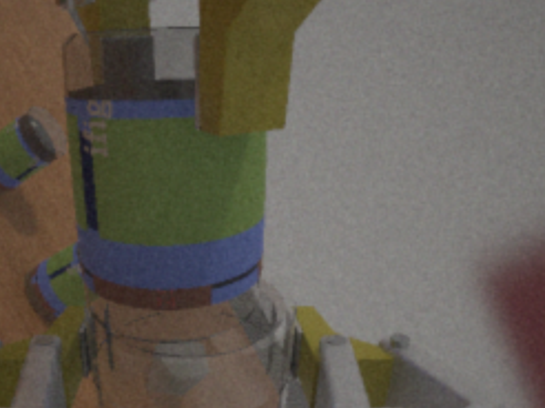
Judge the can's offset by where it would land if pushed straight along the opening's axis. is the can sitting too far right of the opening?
no
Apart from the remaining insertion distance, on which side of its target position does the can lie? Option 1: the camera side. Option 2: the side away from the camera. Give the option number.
1
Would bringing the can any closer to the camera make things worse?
Yes
